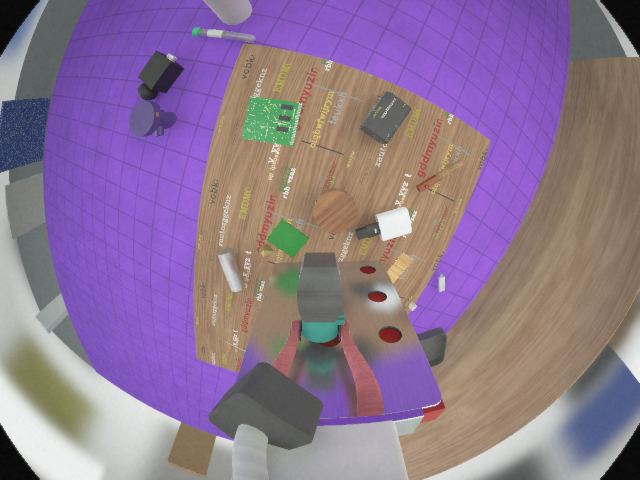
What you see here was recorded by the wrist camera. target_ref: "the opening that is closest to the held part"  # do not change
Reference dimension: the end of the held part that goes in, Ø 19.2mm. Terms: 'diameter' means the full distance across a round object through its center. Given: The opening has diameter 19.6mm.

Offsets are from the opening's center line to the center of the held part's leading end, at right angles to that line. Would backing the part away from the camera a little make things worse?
No

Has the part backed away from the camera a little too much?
No

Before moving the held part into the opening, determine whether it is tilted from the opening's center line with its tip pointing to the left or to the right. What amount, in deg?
1 degree left

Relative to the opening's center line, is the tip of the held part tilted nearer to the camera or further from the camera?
nearer

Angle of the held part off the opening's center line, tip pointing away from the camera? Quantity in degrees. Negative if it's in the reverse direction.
-5

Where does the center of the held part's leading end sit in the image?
(319, 336)

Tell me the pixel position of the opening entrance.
(329, 337)

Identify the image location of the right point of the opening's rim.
(340, 337)

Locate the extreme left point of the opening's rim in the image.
(317, 337)

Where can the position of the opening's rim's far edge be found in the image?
(328, 330)

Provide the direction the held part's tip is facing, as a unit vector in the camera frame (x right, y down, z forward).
[0.00, 0.95, 0.30]

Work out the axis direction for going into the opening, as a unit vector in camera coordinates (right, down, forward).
[0.01, 0.92, 0.39]

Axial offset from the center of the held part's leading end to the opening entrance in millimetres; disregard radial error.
7.0 mm

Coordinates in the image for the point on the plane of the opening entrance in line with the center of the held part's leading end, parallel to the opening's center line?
(320, 341)

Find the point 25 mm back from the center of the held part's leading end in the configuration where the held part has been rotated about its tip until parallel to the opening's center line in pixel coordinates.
(319, 314)
